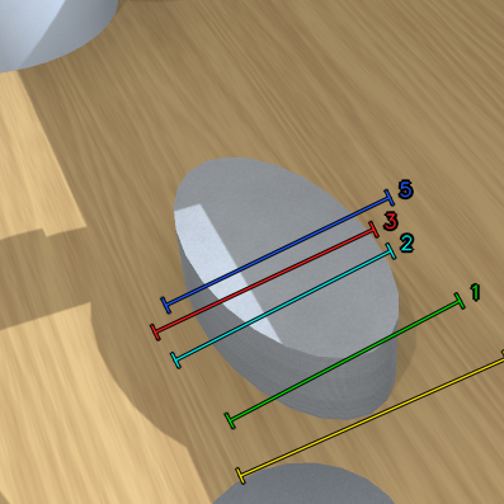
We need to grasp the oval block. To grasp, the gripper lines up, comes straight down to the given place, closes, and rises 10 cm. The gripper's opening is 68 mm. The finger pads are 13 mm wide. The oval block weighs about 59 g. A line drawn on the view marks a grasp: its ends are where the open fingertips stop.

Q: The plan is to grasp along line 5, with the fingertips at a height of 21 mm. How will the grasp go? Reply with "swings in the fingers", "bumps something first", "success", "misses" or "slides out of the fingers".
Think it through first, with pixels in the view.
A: Open fingertips: (165, 305) and (389, 197)
Way in: clear.
The fingers overlap it by 3 mm from their tips.
Width at the pads: 43 mm
Once gripped, the pads press on it head-on.
Weight: about 59 g
Center of mass: (282, 279), 2 mm horizontally from the middle of where it's gripped
The pads can hold that.
Answer: success
